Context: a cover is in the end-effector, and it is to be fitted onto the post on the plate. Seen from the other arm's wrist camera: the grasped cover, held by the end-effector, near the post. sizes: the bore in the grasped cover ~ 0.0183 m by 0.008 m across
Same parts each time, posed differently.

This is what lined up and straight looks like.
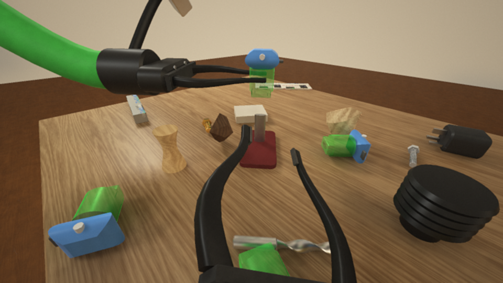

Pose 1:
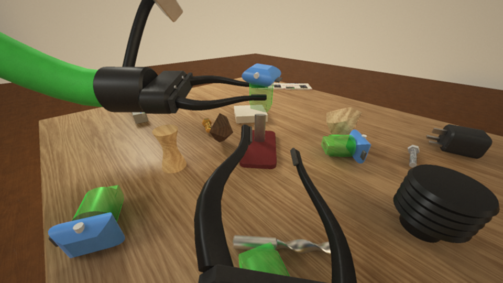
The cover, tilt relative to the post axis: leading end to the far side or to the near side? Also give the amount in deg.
6.6° to the far side

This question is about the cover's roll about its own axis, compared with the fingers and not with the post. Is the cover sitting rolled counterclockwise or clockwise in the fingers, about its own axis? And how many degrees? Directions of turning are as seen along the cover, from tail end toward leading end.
26.0° clockwise
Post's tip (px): [260, 114]

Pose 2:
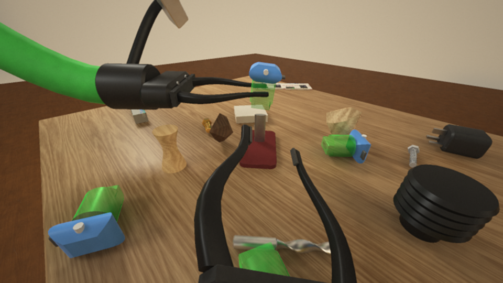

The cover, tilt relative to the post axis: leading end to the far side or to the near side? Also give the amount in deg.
0.2° to the far side

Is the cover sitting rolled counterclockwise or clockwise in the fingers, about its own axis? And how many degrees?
3.4° clockwise
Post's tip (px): [260, 114]

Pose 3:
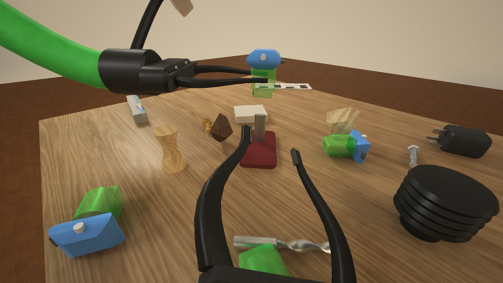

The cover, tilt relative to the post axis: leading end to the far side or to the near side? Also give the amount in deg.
0.0°

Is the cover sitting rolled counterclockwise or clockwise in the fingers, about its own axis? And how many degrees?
2.9° clockwise
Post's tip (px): [260, 114]
